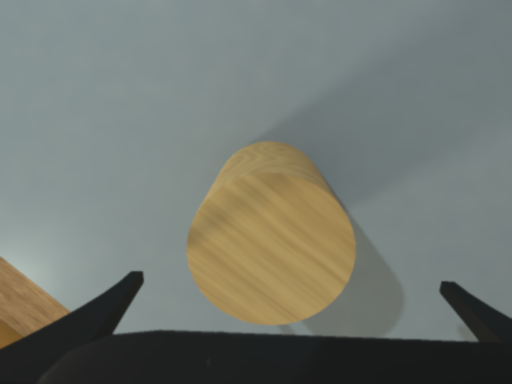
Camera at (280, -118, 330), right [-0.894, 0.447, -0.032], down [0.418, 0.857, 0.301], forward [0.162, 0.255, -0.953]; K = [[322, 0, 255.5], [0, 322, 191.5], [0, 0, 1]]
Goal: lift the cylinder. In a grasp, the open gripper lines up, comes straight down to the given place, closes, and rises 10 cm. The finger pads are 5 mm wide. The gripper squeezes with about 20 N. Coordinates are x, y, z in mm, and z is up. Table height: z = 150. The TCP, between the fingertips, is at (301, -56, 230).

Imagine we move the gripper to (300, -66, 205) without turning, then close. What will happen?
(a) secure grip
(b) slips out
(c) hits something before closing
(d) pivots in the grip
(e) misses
a

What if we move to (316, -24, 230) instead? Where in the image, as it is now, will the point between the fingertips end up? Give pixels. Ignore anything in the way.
(290, 360)

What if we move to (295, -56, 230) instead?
(307, 275)

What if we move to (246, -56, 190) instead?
(396, 184)

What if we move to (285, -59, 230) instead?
(327, 256)
